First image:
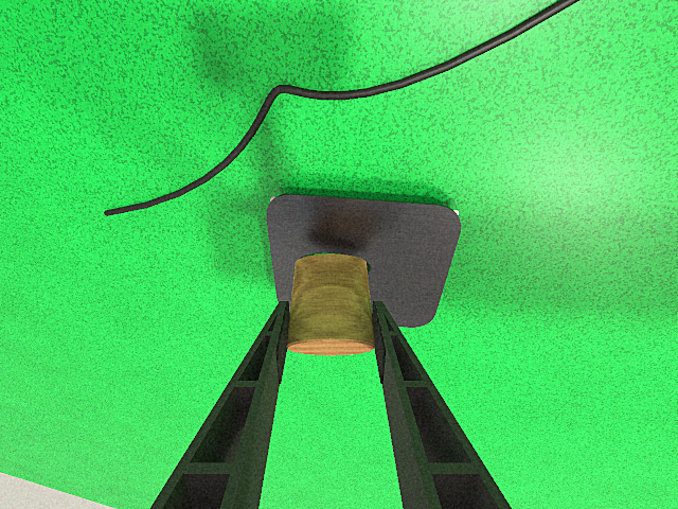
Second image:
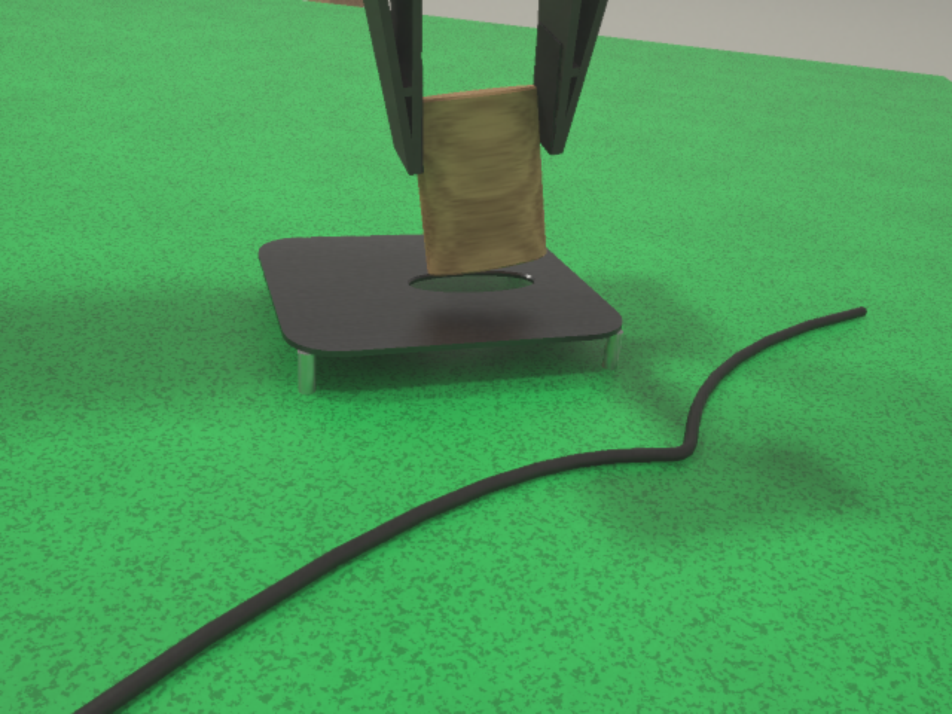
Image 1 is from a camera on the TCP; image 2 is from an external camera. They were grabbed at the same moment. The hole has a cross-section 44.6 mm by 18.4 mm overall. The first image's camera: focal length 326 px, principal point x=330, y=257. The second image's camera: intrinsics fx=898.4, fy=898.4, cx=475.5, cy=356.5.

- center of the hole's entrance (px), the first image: x=334, y=266
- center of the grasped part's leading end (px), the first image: x=330, y=262
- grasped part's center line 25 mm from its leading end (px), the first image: x=330, y=297
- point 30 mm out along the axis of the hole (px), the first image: x=327, y=300
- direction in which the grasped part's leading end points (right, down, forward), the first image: [0.00, -0.71, 0.70]
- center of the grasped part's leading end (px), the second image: x=488, y=264
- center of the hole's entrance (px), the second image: x=472, y=280
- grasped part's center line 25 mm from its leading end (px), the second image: x=481, y=188
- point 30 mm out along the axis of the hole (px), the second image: x=480, y=195
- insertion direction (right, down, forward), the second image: [-0.08, 0.89, 0.44]
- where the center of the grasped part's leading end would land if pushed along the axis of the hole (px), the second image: x=485, y=293
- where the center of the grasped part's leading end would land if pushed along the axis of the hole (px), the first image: x=333, y=251

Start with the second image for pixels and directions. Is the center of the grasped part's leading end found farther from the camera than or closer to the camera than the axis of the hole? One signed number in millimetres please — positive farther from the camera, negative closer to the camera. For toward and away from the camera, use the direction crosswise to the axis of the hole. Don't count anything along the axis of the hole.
-9.9

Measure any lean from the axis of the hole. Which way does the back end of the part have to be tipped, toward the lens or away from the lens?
Toward the lens

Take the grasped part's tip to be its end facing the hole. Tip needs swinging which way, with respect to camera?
Away from the camera.

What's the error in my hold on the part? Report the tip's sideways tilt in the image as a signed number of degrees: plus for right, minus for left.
10°

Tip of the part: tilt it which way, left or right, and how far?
10° to the left
